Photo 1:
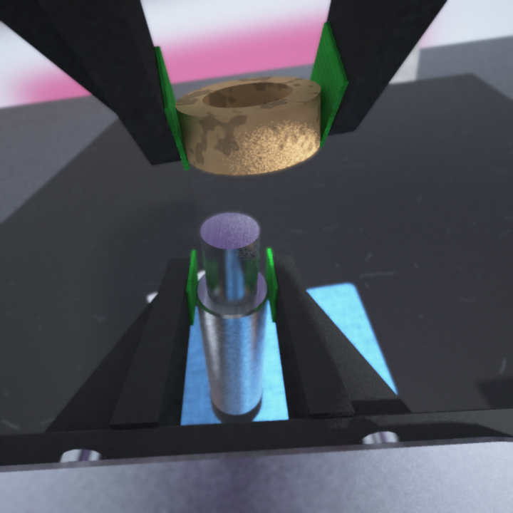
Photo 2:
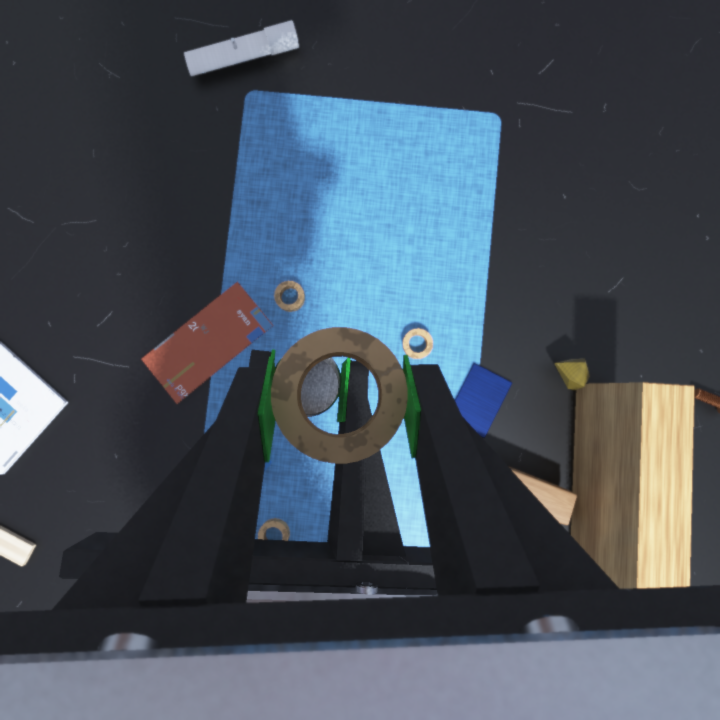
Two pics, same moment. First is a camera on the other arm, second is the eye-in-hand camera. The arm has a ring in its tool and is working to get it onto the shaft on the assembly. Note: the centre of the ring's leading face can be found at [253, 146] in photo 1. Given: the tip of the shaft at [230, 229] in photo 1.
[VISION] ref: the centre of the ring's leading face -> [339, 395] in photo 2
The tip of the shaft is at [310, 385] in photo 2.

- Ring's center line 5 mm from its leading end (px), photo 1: [249, 117]
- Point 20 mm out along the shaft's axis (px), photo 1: [226, 137]
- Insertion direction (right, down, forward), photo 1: [-0.02, 0.74, 0.67]
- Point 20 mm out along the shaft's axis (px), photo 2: [315, 391]
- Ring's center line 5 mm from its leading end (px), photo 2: [339, 394]
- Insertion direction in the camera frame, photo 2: [-0.15, 0.00, 0.99]
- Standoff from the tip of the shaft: 18 mm
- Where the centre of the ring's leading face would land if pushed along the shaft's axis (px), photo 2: [330, 389]
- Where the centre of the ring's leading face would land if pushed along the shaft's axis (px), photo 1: [251, 230]
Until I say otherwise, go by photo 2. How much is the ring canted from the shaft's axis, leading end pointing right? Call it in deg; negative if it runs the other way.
+6.3
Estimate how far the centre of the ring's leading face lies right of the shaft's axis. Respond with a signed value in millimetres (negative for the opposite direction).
+5
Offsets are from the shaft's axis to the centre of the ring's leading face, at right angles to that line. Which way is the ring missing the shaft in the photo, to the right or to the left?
It's missing it to the right.
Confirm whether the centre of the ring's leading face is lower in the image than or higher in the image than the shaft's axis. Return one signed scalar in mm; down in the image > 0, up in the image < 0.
+1
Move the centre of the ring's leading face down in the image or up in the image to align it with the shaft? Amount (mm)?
1 mm up
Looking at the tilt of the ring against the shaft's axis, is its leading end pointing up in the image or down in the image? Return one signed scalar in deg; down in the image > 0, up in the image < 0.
+4.7
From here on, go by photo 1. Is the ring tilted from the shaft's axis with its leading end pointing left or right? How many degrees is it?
6.8 degrees right
